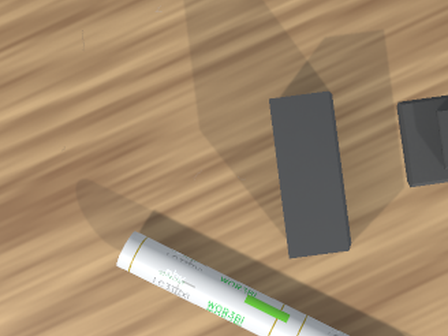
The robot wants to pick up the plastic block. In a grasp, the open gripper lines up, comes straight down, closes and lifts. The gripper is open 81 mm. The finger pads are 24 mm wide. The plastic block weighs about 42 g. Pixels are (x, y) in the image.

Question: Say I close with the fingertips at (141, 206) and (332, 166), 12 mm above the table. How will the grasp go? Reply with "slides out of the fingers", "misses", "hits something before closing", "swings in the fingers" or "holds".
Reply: hits something before closing
